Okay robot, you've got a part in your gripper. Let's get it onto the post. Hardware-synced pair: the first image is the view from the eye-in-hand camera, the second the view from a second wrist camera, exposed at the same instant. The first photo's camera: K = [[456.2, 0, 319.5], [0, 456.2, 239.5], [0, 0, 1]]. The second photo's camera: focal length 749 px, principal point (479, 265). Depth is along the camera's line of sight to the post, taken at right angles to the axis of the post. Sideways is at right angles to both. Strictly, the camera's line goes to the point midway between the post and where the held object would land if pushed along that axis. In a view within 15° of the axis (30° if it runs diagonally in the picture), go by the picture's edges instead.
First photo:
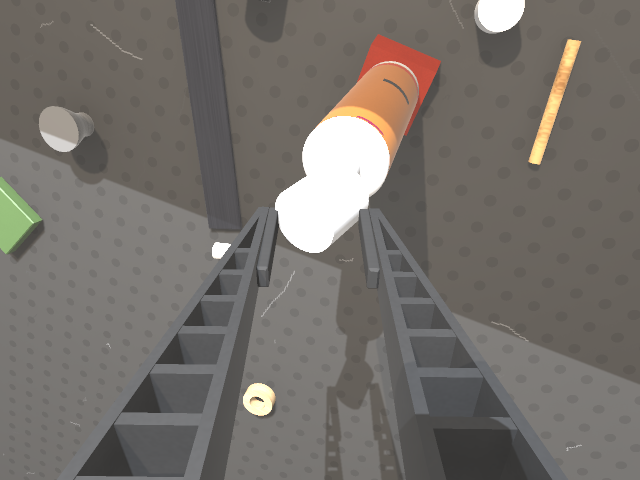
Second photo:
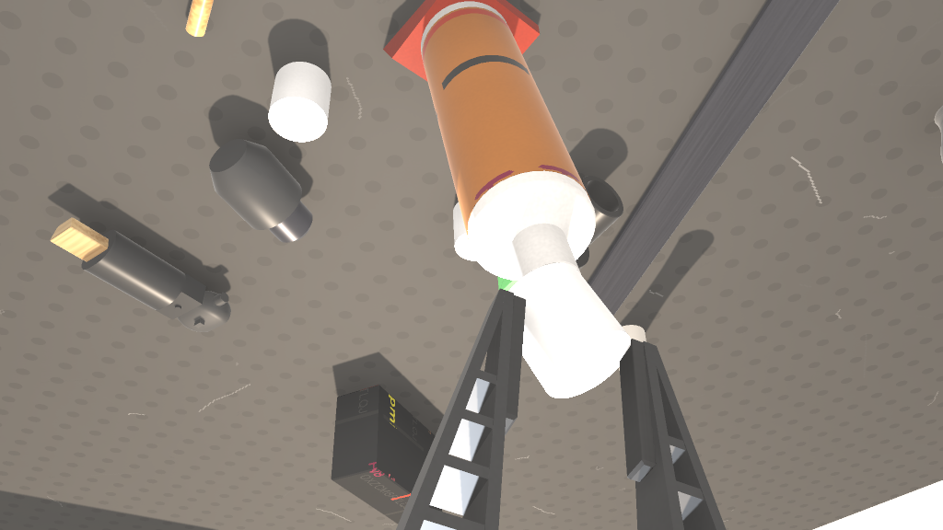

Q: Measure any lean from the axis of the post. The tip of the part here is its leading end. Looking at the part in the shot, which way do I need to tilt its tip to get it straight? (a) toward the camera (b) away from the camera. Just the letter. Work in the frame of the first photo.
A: b

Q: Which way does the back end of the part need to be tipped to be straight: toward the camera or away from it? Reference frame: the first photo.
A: The back end needs to be tipped toward the camera.

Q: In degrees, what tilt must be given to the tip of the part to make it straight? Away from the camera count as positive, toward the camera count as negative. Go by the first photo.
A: +9°

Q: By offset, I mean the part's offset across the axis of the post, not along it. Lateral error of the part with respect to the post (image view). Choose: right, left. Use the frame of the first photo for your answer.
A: Right

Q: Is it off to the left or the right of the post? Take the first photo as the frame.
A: right

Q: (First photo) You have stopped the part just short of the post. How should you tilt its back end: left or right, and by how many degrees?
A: Right, 14°

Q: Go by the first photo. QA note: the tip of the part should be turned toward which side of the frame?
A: Left

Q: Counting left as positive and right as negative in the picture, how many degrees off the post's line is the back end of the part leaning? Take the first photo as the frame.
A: 14°
